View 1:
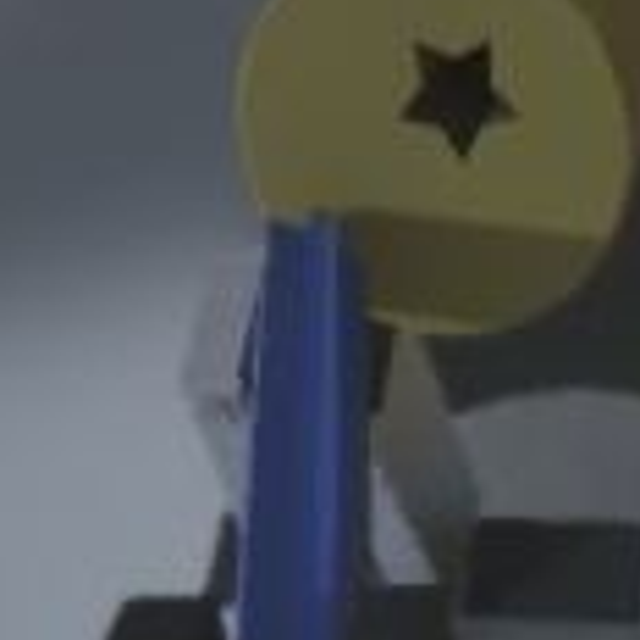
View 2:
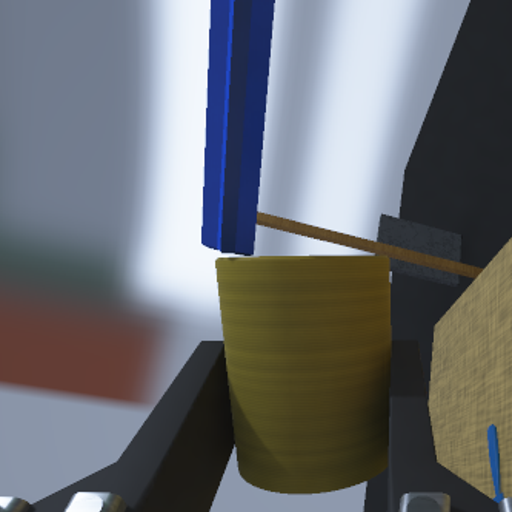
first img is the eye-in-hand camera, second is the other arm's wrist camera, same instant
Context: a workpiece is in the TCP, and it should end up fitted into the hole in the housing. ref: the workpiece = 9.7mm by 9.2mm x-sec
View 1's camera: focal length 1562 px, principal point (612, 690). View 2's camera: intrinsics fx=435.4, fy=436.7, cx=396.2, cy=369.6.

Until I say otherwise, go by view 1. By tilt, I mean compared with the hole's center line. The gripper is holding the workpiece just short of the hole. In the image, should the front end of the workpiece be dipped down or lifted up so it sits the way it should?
down

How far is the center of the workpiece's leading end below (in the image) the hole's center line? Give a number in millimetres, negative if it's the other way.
14.0

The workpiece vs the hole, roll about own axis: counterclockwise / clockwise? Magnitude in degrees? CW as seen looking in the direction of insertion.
0 degrees

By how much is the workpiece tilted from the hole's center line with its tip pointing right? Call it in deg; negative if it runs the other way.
-13

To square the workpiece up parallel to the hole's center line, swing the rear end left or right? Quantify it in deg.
Left, 13 degrees
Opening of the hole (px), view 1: (457, 96)
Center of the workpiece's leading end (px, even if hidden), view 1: (311, 254)
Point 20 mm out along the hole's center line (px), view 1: (409, 168)
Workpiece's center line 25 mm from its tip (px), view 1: (306, 404)
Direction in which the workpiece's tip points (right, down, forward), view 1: [-0.12, -0.68, 0.72]
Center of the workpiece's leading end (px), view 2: (230, 251)
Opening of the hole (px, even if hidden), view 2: (320, 256)
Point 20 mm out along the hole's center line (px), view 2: (314, 157)
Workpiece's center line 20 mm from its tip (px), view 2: (237, 134)
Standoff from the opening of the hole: 1.1 mm
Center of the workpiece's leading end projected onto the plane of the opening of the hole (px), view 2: (231, 257)
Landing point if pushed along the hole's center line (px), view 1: (314, 250)
